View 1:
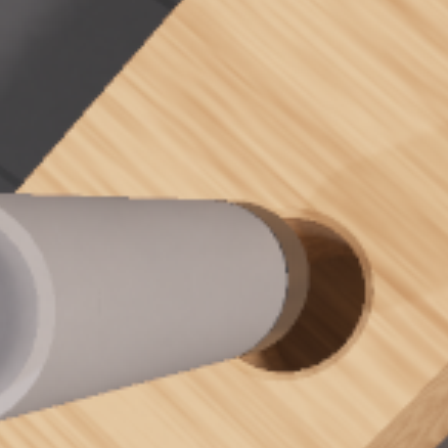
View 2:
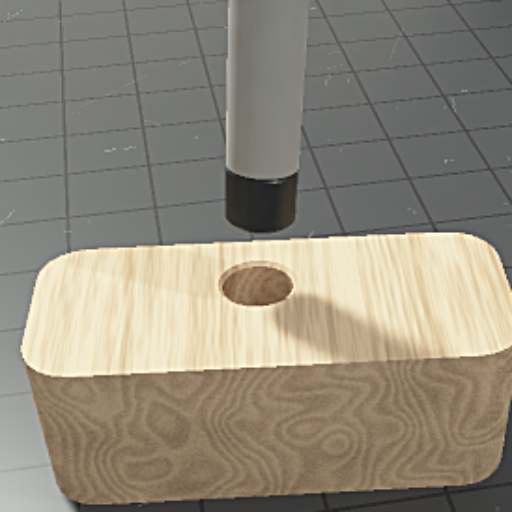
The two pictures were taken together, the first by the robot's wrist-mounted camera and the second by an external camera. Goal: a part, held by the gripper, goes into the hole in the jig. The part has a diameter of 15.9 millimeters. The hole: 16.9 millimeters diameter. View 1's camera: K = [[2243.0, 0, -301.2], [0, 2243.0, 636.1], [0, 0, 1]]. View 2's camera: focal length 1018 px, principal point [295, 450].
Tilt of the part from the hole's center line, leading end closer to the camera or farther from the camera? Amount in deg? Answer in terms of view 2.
Closer, 6°
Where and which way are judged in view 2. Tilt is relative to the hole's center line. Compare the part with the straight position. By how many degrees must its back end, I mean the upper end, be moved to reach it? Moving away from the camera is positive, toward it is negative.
-6°
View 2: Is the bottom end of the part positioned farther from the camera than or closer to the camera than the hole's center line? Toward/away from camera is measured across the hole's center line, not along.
Closer
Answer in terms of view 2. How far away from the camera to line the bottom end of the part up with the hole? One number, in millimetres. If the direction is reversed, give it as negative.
+1.1
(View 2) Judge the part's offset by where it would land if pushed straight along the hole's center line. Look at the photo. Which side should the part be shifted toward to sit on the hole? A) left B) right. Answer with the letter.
A
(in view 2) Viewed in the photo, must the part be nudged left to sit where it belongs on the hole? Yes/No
Yes
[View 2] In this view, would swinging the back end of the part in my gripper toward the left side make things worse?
No
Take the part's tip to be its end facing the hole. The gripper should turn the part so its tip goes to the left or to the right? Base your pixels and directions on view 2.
So the tip goes to the right.
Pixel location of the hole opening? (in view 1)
[284, 294]
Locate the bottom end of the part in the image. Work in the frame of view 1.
[231, 279]
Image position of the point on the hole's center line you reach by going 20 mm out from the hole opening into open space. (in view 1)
[244, 273]
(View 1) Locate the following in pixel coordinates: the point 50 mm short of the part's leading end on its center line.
[104, 294]
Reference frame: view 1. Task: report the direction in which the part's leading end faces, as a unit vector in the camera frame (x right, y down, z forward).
[0.42, -0.17, 0.89]
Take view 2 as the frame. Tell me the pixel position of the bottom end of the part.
[260, 219]
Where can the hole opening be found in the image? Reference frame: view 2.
[257, 282]
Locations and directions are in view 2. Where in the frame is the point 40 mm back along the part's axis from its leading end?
[267, 34]
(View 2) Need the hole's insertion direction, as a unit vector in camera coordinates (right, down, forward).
[0.02, 0.72, 0.70]
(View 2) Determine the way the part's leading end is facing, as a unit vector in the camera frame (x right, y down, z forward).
[-0.06, 0.79, 0.61]
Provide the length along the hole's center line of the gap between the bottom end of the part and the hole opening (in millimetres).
17.7 mm
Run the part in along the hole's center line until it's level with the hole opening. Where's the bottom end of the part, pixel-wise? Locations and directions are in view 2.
[263, 285]
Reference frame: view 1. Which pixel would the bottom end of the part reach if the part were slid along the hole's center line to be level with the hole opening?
[268, 297]
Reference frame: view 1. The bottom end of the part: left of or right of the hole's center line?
Left
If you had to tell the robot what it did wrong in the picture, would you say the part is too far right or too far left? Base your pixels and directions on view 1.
I'd say it's too far left.
